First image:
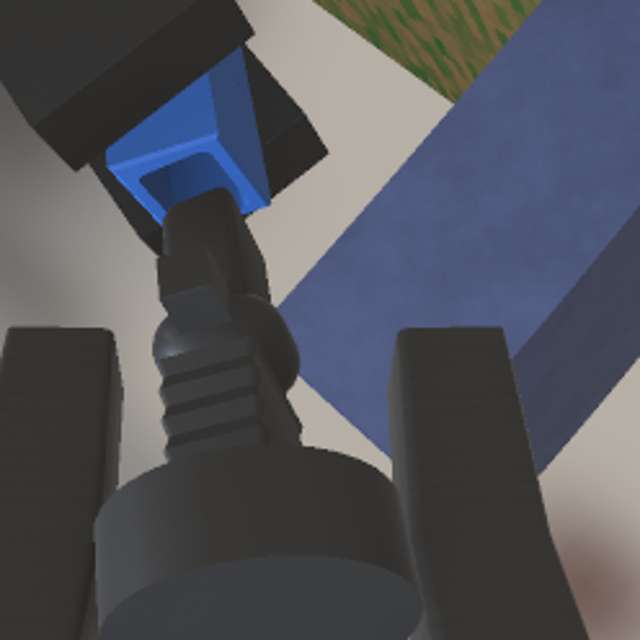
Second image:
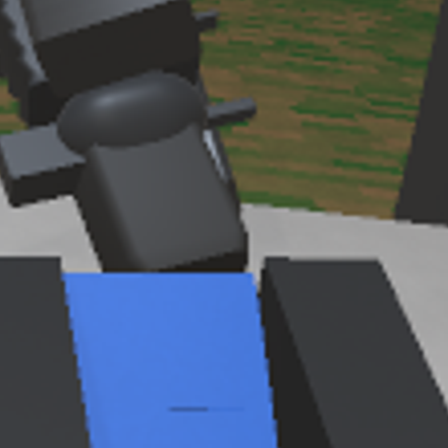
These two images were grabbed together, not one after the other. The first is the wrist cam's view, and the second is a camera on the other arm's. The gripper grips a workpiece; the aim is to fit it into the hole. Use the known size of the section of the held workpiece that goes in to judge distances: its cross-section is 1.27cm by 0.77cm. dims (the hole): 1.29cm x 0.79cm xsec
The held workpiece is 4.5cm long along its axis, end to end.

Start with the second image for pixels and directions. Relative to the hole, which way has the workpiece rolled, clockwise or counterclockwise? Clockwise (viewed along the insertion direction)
Clockwise
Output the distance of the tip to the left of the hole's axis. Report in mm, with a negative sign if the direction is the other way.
-4.2
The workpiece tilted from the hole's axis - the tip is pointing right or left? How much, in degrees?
Right, 14°
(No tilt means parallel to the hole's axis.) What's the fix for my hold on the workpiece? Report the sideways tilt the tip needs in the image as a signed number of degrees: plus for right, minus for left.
-14°
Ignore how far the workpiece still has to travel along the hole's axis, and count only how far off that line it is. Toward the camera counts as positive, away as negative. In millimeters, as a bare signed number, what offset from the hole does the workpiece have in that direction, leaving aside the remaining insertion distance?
-1.0
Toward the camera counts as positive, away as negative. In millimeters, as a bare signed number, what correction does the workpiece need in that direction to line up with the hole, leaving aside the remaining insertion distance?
1.0
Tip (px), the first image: (211, 227)
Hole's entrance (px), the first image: (193, 189)
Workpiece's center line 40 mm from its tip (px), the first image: (256, 582)
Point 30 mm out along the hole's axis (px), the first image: (240, 476)
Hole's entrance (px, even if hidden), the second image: (144, 304)
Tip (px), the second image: (191, 281)
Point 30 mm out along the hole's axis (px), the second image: (114, 31)
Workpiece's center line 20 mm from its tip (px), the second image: (116, 103)
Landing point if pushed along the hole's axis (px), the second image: (194, 304)
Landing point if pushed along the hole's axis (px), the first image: (208, 207)
